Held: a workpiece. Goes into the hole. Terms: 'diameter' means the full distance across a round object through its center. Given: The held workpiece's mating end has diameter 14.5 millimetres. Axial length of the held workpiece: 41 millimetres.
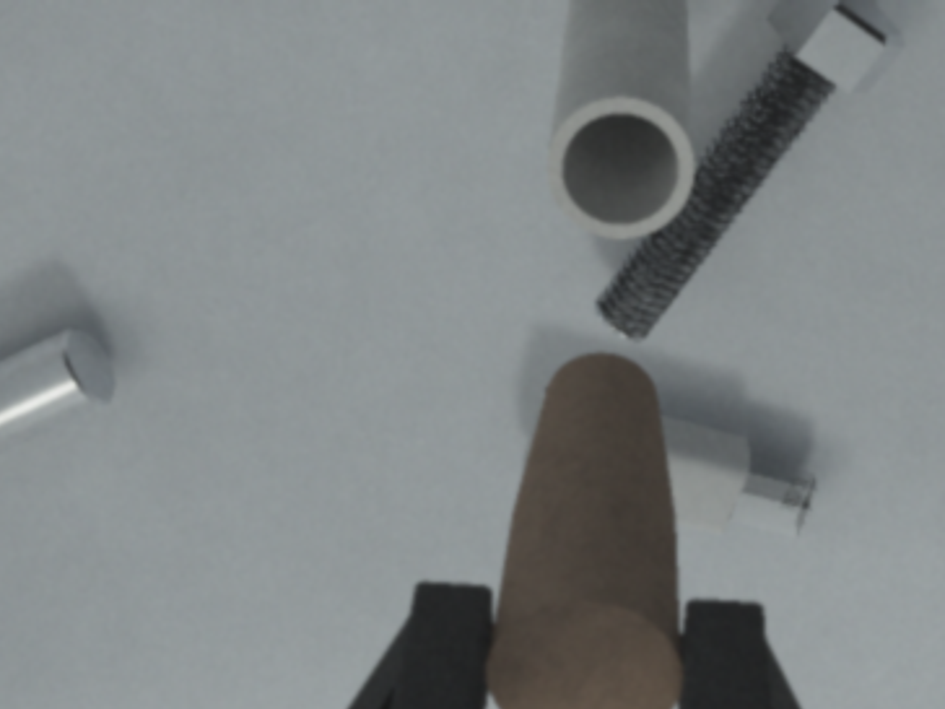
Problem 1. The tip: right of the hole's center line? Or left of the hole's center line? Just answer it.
left

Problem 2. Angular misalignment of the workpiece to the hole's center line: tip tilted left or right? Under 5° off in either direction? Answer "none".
none

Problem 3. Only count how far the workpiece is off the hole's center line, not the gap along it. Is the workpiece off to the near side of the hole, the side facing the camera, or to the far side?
near

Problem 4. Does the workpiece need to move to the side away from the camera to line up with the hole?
Yes
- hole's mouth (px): (620, 170)
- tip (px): (601, 402)
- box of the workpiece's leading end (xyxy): [545, 352, 658, 449]
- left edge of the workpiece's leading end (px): (545, 399)
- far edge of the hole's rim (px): (617, 224)
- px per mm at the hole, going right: 7.6
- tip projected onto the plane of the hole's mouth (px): (615, 132)
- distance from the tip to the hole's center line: 5.2 mm
